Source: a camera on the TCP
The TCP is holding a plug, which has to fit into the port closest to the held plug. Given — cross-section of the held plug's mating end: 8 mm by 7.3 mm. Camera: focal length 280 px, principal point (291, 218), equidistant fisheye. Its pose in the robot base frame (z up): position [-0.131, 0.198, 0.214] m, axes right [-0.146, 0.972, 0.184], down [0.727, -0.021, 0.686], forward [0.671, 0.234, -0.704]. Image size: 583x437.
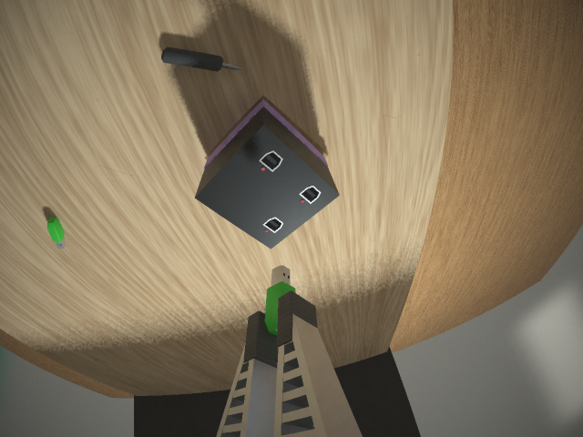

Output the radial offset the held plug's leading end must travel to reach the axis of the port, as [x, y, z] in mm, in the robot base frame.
[-3.9, -3.1, -0.7]

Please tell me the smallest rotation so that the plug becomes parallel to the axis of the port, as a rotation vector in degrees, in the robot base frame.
[-5, -7, -1]

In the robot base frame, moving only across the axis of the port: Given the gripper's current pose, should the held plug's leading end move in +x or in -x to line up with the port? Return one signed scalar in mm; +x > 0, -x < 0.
-4

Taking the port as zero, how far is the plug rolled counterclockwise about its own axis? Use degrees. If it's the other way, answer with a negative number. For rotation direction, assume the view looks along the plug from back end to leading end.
0

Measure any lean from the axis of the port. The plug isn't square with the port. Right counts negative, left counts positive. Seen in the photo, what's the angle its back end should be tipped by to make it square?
-6°

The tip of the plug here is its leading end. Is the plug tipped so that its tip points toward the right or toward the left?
Its tip points toward the right.

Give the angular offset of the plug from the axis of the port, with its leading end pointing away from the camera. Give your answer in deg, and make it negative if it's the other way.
-6

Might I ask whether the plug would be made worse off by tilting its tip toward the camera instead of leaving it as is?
Yes

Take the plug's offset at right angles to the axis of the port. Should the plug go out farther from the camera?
No

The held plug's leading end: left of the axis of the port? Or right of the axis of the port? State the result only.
right

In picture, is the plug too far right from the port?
Yes
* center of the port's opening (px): (274, 224)
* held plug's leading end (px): (281, 269)
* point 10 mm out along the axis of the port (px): (274, 235)
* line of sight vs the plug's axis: 55°
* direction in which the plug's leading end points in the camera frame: [0.01, -0.70, 0.71]
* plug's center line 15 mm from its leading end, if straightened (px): (283, 291)
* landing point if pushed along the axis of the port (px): (278, 229)
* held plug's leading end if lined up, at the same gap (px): (276, 264)
